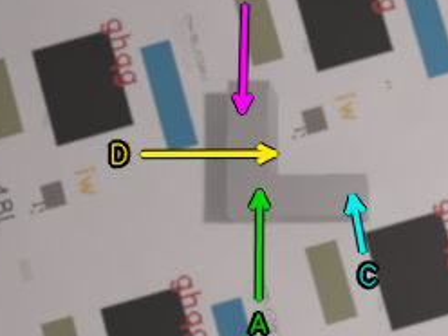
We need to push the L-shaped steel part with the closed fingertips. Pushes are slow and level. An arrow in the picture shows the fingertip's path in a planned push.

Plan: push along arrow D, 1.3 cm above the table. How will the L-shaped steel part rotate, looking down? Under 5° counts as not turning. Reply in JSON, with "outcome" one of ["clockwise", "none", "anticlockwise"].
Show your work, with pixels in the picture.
The push goes from (143, 154) to (273, 153).
In the picture, it goes mostly right.
The center of mass is at (281, 172).
The push's line passes above the center of mass.
Pushing right, above the center of mass, turns it clockwise.
Answer: {"outcome": "clockwise"}
